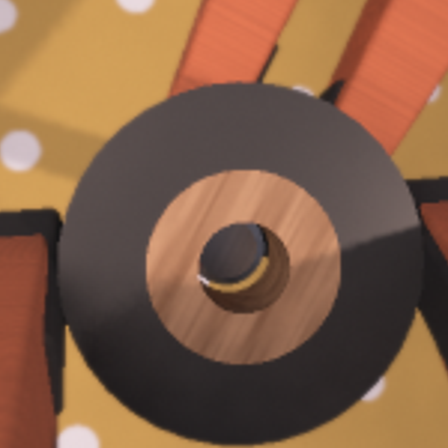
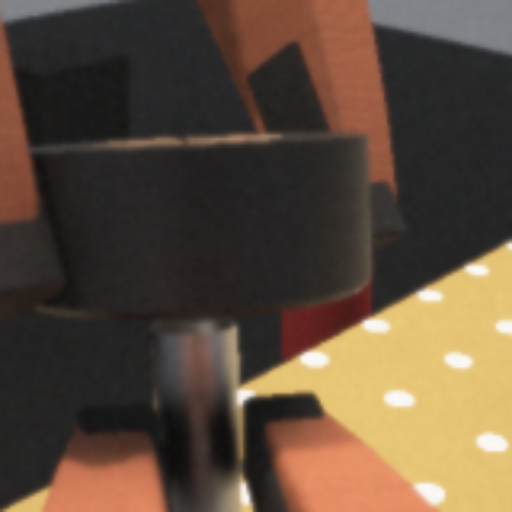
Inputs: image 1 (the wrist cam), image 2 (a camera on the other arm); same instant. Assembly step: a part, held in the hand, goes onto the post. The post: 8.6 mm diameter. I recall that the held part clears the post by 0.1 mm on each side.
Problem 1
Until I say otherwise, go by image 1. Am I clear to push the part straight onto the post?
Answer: Yes. It's lined up and straight, so slide it straight on.
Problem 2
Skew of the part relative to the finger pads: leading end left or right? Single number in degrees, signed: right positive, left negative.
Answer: 0
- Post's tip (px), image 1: [227, 248]
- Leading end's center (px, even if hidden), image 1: [229, 251]
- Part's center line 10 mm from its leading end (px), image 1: [239, 262]
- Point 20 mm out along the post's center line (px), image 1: [247, 273]
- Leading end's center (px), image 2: [191, 286]
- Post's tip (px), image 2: [192, 316]
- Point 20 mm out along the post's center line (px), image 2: [183, 114]
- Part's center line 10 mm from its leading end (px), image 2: [186, 185]
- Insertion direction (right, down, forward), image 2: [0.05, 0.98, 0.21]
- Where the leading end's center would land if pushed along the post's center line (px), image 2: [193, 316]
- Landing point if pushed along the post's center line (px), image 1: [226, 248]
